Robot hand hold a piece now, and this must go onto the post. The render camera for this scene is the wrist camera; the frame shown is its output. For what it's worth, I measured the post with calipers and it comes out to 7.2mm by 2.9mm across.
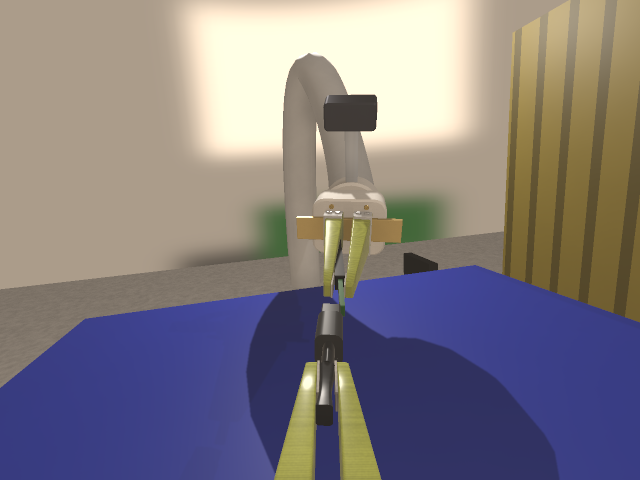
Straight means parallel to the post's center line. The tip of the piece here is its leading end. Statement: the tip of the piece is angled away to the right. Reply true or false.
true
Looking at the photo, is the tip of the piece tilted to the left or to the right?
To the right.
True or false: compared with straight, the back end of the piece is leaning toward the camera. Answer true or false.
true
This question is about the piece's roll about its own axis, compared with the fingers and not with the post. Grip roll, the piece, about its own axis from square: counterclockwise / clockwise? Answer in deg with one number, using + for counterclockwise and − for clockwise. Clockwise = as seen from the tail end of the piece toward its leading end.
-0.1
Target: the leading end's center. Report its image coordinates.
(331, 315)
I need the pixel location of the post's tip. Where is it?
(342, 311)
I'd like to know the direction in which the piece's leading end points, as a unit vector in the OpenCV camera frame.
[0.07, -0.28, 0.96]
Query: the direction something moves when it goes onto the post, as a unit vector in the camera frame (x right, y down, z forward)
[0.02, -0.36, 0.93]
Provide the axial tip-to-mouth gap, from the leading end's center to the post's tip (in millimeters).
3 mm
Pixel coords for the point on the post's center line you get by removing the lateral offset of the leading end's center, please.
(342, 314)
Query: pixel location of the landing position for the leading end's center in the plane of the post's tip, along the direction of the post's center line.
(331, 311)
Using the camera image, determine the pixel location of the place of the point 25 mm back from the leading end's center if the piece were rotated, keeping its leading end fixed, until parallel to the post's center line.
(332, 344)
